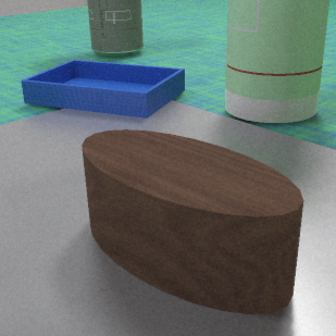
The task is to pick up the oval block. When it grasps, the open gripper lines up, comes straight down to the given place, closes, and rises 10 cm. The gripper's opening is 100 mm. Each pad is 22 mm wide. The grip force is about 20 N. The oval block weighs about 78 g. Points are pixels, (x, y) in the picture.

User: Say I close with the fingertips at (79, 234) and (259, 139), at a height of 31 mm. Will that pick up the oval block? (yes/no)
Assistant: yes
